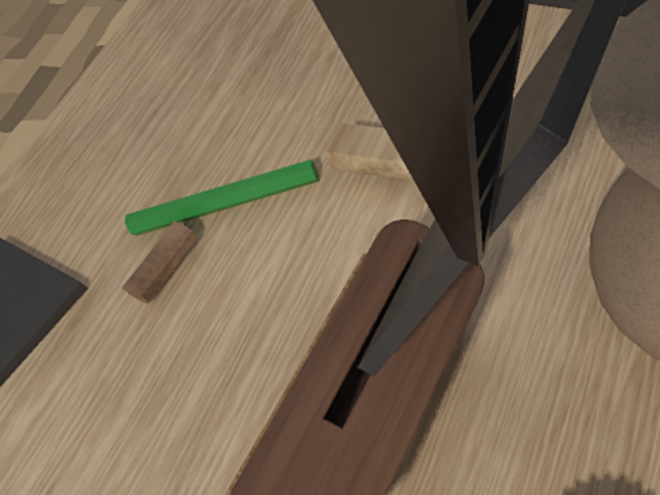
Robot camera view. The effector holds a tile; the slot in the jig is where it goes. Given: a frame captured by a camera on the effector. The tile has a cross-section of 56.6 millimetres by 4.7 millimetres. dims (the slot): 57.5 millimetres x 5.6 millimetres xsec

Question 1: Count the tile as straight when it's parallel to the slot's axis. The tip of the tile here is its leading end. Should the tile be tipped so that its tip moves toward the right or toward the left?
Its tip should move toward the right.

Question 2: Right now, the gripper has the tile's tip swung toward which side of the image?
Left

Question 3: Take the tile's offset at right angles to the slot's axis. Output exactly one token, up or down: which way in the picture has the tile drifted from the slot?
up

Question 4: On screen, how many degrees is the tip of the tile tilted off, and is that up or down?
8°, down

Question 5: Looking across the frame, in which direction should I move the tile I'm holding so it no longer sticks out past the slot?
To the left.
